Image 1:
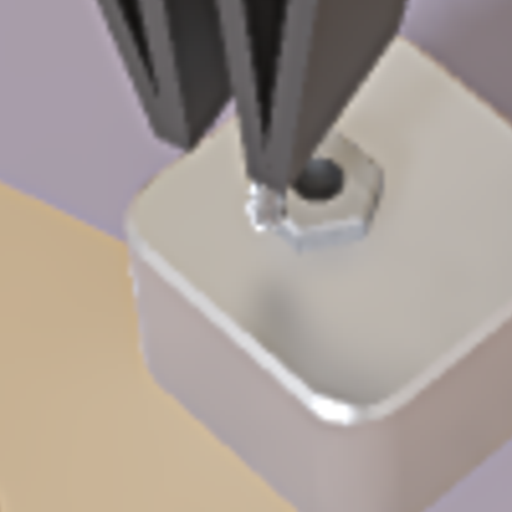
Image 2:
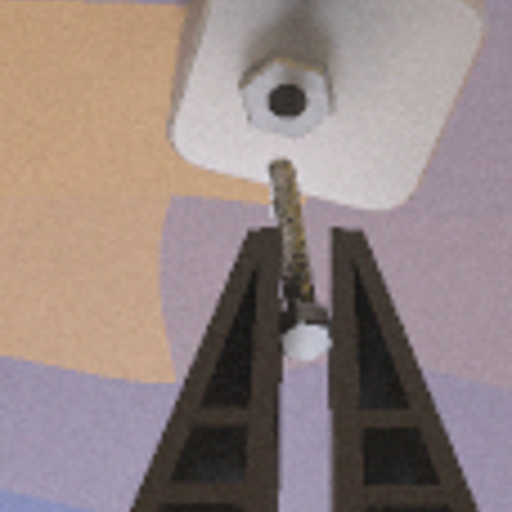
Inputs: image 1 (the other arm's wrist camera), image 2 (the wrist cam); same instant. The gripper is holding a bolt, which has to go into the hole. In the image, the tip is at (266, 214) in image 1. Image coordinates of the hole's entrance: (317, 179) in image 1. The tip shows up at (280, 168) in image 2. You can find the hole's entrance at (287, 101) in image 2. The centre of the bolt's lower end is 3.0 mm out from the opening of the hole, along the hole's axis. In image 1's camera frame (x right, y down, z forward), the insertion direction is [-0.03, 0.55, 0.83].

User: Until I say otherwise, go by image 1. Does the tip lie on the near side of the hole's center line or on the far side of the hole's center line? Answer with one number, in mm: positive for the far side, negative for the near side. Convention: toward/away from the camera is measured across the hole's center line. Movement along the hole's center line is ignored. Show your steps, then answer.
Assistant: Image 1: tip at (266, 214), hole at (317, 179)
Image 2: tip at (280, 168), hole at (287, 101)
Let g be the gap along the axis, d the offset away from image 1's camera, and s the offset to the right in image 1
s ≈ -4.0 mm
In image 1 it looks -2.4 mm out along the axis: 0.58 g + 0.81 d + 0.01 s = -2.4
In image 2 it looks 7.0 mm out along the axis: 0.54 g - 0.7 d - 0.47 s = 7.0
Solving: g = 3.0 mm, d = -5.0 mm
Answer: -5.0
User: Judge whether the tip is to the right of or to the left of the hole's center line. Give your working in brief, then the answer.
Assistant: Tip at (266, 214), hole at (317, 179)
Gap along the axis ≈ 3.0 mm
Pushed straight in, it lands at (268, 237)
Its miss has a component of 52.9 px left
Scale that way ≈ 13.25 px/mm
Offset = 52.9 / 13.25 = 4.0 mm
Answer: Left
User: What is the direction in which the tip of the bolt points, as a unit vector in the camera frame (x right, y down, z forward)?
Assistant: [-0.11, 0.50, 0.86]
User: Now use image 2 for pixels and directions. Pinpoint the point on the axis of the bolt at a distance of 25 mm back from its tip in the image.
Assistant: (304, 329)
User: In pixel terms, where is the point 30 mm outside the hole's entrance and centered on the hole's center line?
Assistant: (282, 288)
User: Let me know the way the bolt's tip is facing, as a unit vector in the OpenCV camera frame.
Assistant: [-0.10, -0.57, 0.82]
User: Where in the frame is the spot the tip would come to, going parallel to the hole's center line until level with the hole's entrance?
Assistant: (281, 152)
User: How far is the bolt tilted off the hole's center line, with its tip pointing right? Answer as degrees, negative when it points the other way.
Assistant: -6
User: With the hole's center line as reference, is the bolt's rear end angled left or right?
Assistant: Right
